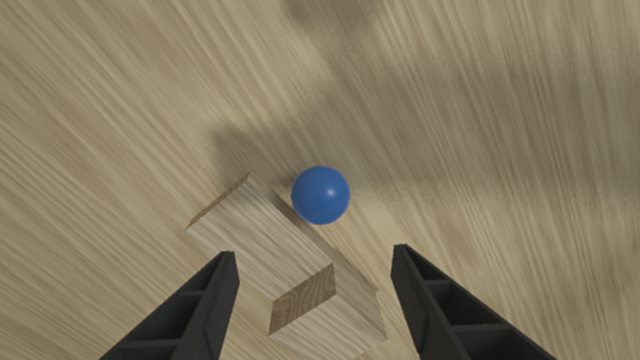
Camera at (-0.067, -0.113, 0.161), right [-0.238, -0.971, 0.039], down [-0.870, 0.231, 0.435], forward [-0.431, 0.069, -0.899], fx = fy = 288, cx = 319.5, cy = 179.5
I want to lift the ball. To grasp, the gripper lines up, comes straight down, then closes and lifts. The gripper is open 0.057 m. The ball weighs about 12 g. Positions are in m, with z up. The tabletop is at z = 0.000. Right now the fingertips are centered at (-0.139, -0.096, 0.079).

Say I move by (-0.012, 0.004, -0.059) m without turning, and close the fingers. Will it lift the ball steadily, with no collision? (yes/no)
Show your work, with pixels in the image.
Open fingertips: (260, 210) and (359, 206)
Their height above the table: 0.019 m
Way in: clear.
The fingers overlap it by 0.014 m from their tips.
Width at the pads: 0.033 m
Once gripped, the pads press on it about 10° from head-on.
Weight: about 12 g
Center of mass: (320, 195), 0.007 m horizontally from the middle of where it's gripped
The pads can hold that.
Answer: yes
